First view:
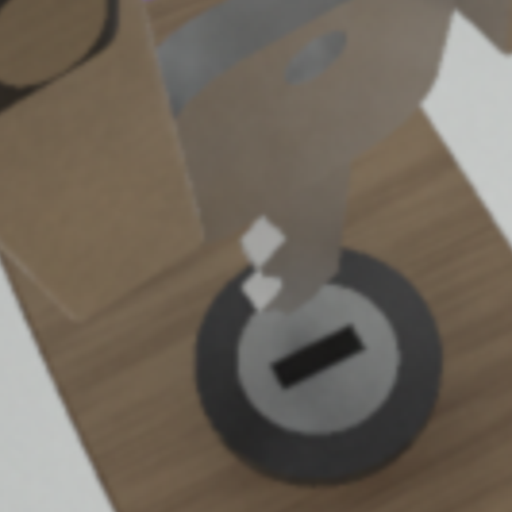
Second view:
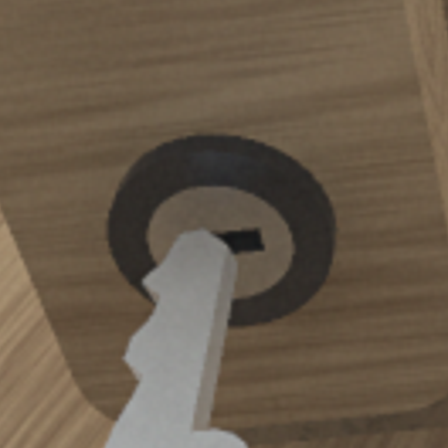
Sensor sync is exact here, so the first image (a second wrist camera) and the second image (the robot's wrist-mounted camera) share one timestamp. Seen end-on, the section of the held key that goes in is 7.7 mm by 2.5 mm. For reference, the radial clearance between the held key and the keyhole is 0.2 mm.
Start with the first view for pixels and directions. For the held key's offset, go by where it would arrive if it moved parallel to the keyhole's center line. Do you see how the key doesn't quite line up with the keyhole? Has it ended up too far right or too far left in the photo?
It's ended up too far left.
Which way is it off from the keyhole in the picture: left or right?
Left
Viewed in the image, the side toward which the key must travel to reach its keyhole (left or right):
Right
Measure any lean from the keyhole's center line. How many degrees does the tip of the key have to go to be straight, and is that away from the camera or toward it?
4°, toward the camera
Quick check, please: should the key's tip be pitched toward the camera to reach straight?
Yes
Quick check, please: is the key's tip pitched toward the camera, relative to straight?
No
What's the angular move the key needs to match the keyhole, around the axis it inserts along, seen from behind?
8 degrees clockwise
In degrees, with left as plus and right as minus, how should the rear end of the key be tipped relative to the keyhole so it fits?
+2°
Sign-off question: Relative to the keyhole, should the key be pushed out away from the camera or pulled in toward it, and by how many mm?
In toward the camera, 4 mm
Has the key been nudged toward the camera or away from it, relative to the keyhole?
Away from it
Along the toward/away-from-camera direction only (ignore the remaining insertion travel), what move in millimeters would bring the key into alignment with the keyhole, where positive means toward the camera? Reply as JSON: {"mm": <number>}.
{"mm": 4}
